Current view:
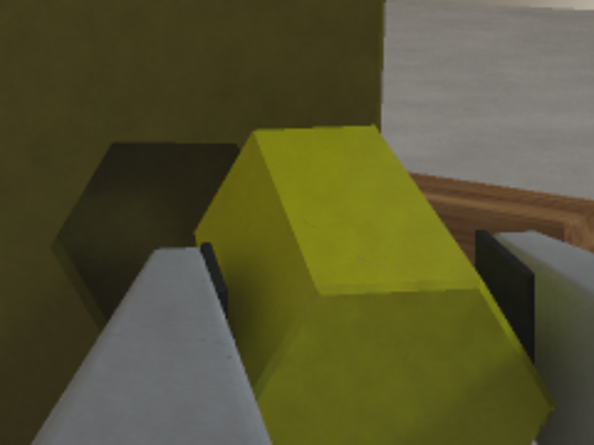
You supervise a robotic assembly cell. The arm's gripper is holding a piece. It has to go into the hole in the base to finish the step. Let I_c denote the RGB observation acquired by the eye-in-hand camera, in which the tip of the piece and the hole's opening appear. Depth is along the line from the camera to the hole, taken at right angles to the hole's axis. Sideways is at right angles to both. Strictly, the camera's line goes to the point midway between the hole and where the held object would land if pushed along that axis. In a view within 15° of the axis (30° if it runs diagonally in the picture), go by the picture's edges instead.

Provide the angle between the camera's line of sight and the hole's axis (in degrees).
16
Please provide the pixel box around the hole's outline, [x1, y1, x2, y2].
[57, 142, 287, 349]
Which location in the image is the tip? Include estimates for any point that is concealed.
(313, 225)
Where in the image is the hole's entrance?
(172, 247)
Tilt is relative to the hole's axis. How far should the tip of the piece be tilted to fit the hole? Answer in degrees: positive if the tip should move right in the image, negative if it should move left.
-3°
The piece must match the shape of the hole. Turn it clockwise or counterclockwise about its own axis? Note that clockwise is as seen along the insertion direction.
clockwise
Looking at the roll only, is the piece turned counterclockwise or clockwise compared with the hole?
counterclockwise
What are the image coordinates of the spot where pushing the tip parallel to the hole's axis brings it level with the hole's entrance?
(298, 203)
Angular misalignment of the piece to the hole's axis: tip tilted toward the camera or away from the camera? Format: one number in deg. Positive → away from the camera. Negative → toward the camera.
-6
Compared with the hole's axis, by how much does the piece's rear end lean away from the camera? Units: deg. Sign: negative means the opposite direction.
6
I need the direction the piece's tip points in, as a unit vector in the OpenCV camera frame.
[-0.03, -0.26, 0.96]
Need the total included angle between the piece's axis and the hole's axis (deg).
6
